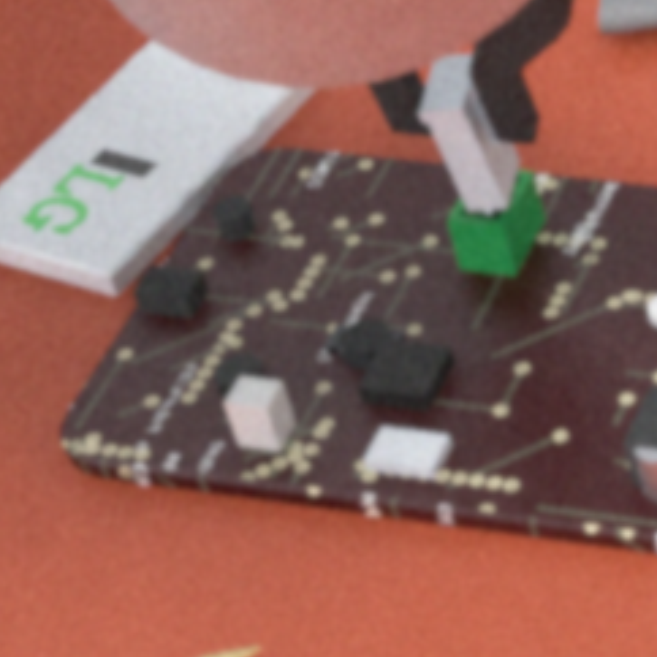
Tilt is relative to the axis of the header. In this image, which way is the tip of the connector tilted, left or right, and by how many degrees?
Right, 8 degrees
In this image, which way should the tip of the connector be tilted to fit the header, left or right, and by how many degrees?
Left, 8 degrees
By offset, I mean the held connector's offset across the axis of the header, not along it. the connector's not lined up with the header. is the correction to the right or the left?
to the left
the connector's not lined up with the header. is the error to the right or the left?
to the right
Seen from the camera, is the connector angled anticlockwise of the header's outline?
Yes
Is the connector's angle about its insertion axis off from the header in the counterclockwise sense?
Yes.
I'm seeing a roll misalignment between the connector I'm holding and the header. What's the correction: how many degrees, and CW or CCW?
8° CW
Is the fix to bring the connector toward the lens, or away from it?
Away from the lens, 2 mm.
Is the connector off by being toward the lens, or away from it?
Toward the lens, 2 mm.
